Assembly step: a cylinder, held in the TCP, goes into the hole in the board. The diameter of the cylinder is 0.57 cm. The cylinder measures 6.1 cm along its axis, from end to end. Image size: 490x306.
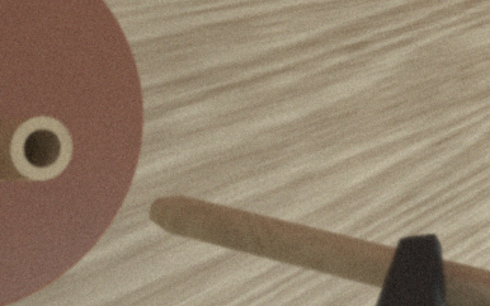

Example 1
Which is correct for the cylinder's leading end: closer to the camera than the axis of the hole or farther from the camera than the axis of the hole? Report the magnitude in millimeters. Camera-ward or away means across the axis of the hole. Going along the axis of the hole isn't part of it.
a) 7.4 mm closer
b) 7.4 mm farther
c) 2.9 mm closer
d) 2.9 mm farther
b

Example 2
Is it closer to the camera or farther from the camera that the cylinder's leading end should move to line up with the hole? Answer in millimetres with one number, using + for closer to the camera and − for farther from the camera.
7.4

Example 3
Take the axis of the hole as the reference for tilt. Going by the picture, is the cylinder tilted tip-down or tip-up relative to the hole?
tip-up

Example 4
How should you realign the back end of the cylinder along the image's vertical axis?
Tilt it up

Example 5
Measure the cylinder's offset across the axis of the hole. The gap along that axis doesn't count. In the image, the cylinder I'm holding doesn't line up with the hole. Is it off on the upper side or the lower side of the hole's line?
lower

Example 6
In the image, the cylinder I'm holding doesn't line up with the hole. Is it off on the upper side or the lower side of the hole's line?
lower

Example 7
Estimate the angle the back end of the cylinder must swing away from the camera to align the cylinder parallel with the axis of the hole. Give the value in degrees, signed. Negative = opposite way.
-16

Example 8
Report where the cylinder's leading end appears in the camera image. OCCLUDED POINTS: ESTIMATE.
(157, 209)

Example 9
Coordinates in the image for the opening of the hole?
(42, 148)

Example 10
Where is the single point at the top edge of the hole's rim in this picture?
(43, 128)

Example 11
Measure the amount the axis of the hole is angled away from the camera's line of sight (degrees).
31 degrees

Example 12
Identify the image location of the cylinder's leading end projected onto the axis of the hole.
(115, 145)

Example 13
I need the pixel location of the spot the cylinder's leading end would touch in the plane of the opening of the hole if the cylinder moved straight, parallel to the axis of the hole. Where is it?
(84, 208)
